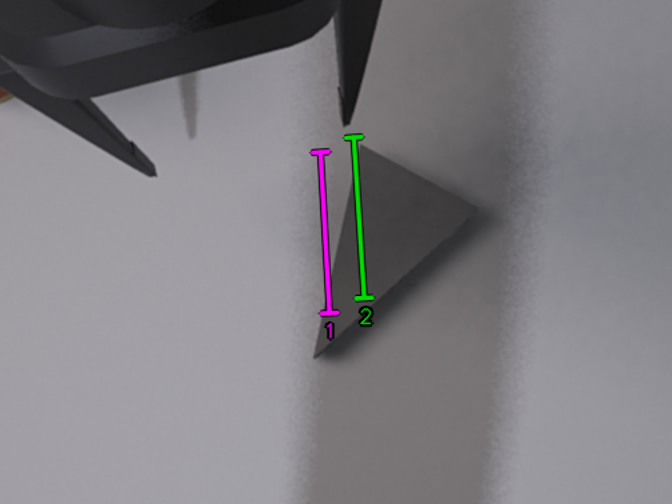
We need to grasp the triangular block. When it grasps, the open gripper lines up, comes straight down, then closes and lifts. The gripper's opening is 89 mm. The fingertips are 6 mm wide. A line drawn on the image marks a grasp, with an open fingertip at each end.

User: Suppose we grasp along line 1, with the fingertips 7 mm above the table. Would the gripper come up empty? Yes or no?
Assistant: Yes
